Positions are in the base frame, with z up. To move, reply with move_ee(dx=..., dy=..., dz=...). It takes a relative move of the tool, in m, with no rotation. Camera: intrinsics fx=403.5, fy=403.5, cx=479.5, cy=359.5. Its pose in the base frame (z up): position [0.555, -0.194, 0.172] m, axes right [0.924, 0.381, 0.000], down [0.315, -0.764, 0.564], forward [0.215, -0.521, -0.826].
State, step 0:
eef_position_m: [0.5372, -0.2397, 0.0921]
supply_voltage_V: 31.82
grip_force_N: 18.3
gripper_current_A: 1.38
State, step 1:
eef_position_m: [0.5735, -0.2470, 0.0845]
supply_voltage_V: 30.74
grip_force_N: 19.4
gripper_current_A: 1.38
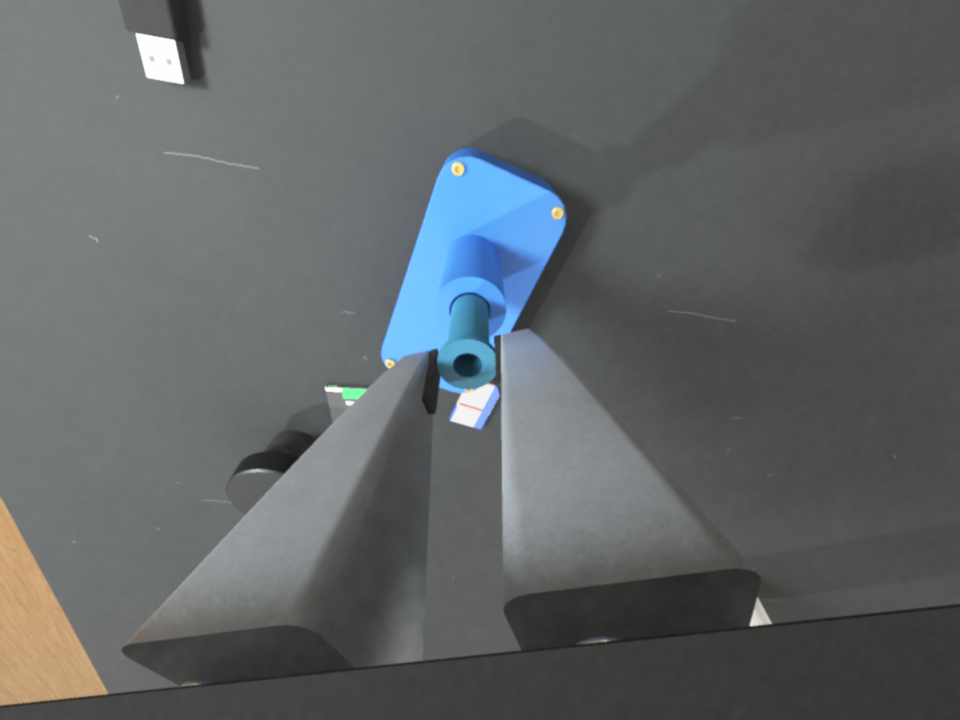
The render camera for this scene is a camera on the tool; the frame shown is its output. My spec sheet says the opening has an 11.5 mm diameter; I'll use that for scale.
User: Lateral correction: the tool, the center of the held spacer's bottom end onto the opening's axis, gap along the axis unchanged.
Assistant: move_ee(dx=0.0000, dy=0.0000, dz=0.0000)
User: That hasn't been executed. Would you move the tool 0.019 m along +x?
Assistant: move_ee(dx=0.0190, dy=0.0000, dz=0.0000)
